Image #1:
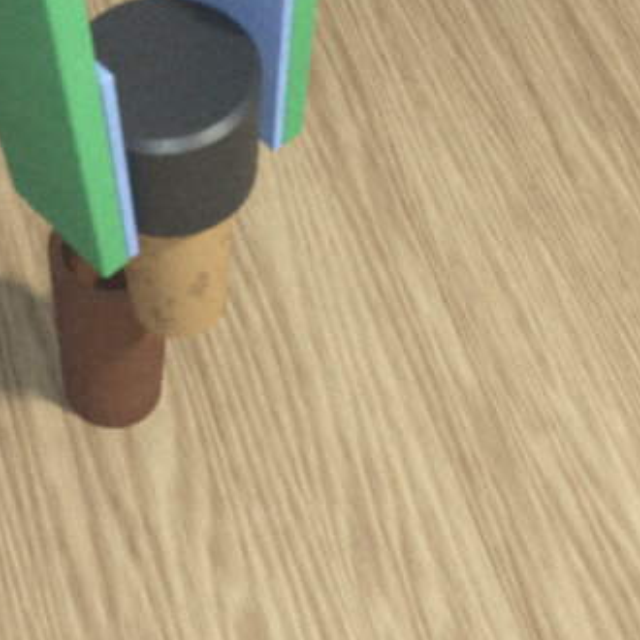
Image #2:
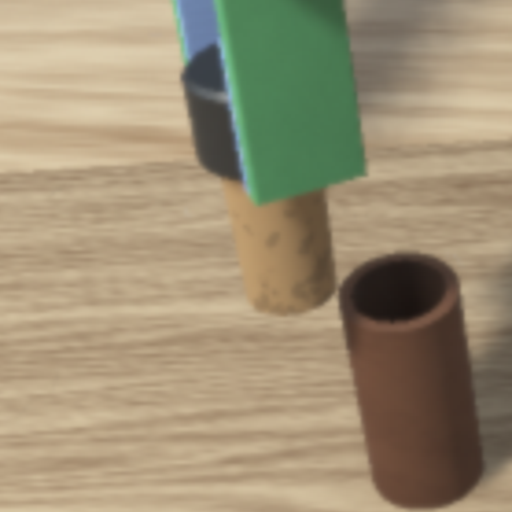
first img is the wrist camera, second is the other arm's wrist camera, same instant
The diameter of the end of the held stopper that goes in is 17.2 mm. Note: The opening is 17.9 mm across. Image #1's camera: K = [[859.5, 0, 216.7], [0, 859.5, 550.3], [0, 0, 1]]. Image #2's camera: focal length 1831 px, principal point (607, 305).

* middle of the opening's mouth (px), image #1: (111, 249)
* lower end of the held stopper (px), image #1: (179, 296)
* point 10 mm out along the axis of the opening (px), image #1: (110, 209)
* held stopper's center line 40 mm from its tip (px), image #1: (163, 102)
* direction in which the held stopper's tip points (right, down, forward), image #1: [0.01, 0.32, 0.95]
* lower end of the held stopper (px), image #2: (292, 290)
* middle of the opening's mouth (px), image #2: (398, 291)
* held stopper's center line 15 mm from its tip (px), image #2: (280, 219)
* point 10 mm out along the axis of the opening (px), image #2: (392, 249)
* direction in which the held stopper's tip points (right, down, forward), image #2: [0.04, 0.82, 0.56]
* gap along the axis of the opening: 8 mm
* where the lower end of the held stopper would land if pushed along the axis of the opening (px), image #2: (299, 323)
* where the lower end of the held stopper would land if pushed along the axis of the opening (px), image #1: (176, 323)
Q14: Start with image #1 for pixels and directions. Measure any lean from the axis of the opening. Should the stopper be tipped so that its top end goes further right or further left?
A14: right
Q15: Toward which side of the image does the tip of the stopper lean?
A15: Right
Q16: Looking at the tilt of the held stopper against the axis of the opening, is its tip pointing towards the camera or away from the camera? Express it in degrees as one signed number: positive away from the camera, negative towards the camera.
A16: +1
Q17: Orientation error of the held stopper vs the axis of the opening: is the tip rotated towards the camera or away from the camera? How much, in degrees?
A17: away, 1 degree
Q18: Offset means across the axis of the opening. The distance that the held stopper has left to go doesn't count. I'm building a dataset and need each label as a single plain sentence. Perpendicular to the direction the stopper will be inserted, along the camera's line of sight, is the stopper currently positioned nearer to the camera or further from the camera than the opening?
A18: It is positioned nearer to the camera.
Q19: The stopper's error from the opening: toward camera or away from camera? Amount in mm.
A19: Toward camera, 15 mm.
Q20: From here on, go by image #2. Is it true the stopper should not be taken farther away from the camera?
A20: No
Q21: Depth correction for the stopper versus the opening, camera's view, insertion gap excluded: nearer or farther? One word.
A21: farther
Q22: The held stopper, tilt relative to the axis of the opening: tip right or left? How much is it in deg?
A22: left, 2 degrees
